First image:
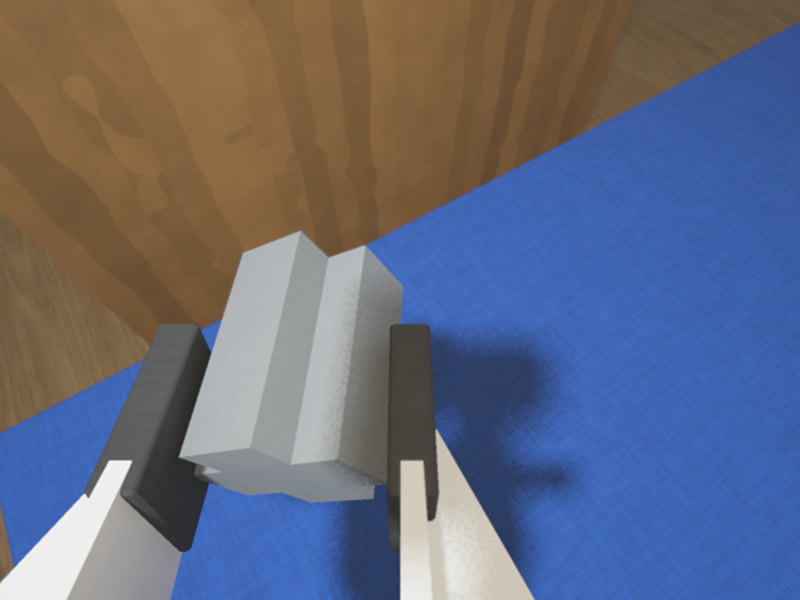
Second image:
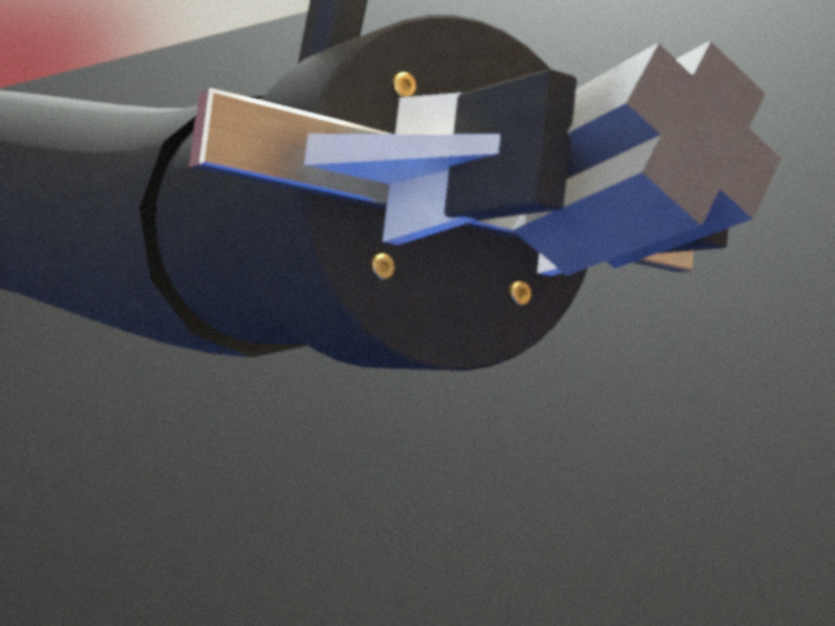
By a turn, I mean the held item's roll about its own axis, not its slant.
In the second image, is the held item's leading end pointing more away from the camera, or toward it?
Toward
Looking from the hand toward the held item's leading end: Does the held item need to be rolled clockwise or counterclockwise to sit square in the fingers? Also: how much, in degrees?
30° clockwise
